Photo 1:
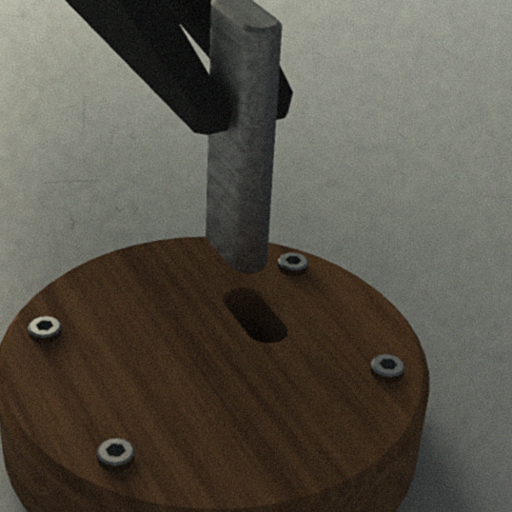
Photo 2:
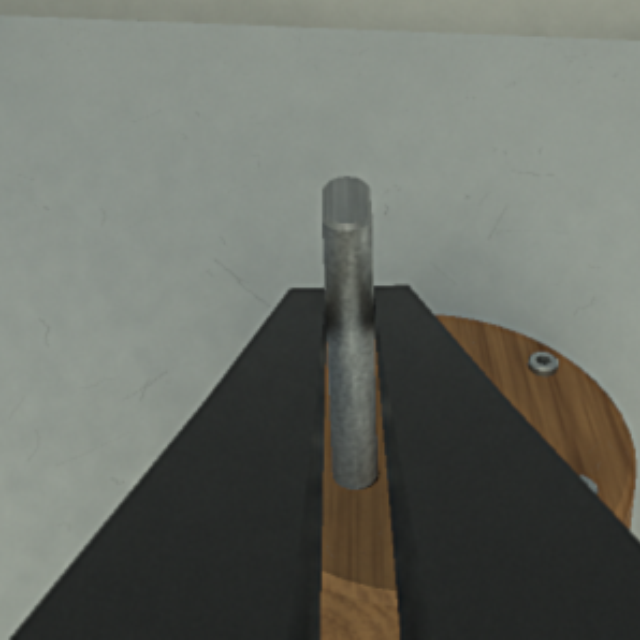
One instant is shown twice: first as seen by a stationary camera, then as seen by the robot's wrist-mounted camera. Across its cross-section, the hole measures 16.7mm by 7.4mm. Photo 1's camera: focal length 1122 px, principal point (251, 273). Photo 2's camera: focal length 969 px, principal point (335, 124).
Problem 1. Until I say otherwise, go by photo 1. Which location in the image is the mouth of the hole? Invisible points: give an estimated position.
(255, 314)
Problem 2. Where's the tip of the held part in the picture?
(235, 251)
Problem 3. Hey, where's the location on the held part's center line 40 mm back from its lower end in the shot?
(244, 53)
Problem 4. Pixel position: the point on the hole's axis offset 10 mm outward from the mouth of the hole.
(258, 270)
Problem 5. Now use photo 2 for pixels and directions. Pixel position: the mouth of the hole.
(357, 453)
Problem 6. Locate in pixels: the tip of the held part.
(354, 456)
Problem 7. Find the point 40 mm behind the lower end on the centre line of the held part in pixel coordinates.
(347, 245)
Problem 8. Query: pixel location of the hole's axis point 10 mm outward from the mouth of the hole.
(355, 407)
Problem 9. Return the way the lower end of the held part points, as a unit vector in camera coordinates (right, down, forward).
[0.03, 0.92, 0.39]
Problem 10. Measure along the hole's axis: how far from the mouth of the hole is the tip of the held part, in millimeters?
8 mm
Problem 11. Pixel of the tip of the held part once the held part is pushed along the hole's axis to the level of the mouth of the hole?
(355, 493)
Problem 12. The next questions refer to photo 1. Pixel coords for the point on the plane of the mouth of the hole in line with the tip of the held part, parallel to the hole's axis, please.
(234, 285)
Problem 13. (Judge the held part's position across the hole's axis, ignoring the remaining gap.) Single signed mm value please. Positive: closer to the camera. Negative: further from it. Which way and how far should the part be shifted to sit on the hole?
9
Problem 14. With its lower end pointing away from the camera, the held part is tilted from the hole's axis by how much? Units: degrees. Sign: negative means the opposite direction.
0
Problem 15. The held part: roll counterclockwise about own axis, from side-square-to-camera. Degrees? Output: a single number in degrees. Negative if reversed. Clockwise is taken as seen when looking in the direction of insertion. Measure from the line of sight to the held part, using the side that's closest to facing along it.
+29
